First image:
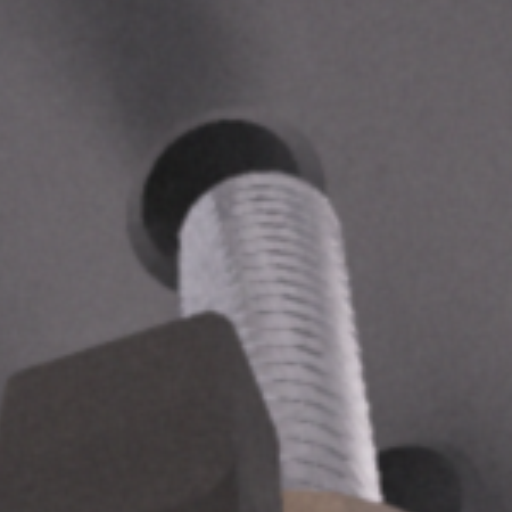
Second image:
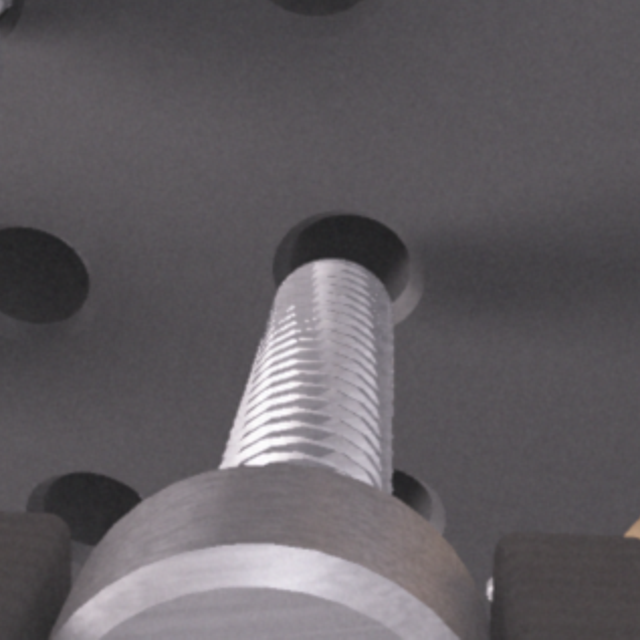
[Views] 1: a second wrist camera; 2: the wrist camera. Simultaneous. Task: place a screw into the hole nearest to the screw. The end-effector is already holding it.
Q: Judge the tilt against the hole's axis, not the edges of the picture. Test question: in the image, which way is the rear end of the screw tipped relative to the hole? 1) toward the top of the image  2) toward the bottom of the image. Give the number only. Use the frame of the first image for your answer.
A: 2
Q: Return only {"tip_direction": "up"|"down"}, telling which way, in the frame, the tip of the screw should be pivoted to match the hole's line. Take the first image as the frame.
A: {"tip_direction": "down"}
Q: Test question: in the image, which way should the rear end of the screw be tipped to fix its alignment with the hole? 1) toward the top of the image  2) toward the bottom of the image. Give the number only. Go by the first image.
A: 1
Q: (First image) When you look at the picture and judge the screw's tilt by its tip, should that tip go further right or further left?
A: The tip should go further left.
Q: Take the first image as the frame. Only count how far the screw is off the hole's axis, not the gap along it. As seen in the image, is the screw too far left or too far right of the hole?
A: Too far right
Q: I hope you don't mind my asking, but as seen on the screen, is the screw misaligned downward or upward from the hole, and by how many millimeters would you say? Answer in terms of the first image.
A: Downward, 1.0 mm
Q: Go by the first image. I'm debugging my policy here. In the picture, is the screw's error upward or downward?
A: Downward
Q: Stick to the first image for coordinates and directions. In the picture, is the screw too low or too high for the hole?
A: It's too low in the picture.
